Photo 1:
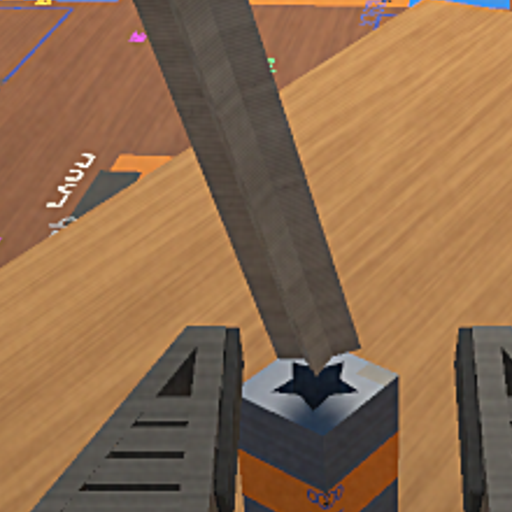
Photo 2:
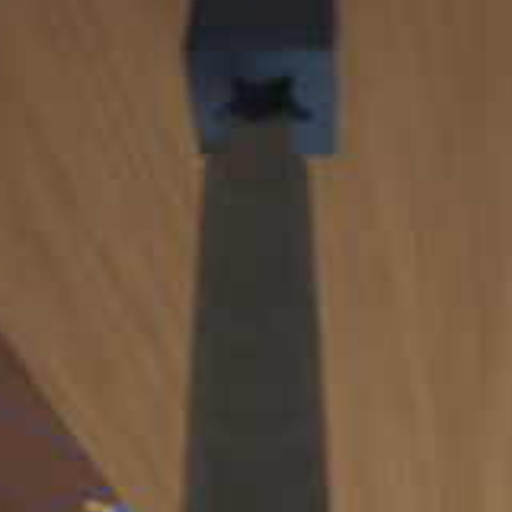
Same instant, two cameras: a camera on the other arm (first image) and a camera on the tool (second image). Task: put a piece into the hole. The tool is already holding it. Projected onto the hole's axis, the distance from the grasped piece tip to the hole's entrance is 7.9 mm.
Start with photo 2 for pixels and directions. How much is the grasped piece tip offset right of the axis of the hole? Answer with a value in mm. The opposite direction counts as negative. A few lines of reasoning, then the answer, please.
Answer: Leading end at (255, 148), hole at (262, 105)
Gap along the axis ≈ 7.9 mm
Pushed straight in, it lands at (259, 111)
Its miss has a component of 3.1 px left
Scale that way ≈ 6.81 px/mm
Offset = 3.1 / 6.81 = 0.5 mm
Answer: -0.5
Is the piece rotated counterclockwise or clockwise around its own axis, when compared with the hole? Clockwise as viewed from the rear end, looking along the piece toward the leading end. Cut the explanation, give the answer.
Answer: clockwise
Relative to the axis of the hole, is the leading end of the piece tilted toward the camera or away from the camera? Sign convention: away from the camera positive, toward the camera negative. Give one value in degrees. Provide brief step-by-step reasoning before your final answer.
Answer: If it were straight, the piece would be seen about 46° from end-on
It's seen about 31° from end-on
Its rear end leans 46 - 31 = 15° toward the camera, so its leading end points away from the camera
Answer: 15
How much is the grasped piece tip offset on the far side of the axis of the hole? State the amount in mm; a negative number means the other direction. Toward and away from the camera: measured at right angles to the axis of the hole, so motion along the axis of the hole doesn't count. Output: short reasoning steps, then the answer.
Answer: Photo 2: leading end at (255, 148), hole at (262, 105)
Photo 1: leading end at (321, 345), hole at (315, 383)
Let g be the gap along the axis, d the offset away from photo 2's camera, and s the offset to the right in photo 2
s ≈ -0.5 mm
In photo 2 it looks 6.4 mm out along the axis: 0.69 g + 0.72 d = 6.4
In photo 1 it looks 1.3 mm across the axis (right is positive): 0.75 d - 0.66 s = 1.3
Solving: g = 7.9 mm, d = 1.3 mm
Answer: 1.3
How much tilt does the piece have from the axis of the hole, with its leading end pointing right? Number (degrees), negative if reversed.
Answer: -3
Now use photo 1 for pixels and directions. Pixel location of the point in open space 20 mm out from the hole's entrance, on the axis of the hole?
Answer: (311, 289)
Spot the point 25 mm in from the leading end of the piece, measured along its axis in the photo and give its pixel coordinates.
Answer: (282, 237)
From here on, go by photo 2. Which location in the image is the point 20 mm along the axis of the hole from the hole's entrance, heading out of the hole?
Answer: (254, 204)
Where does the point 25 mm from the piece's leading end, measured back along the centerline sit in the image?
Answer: (255, 248)
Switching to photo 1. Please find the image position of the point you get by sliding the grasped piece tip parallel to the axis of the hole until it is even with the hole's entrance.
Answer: (322, 381)
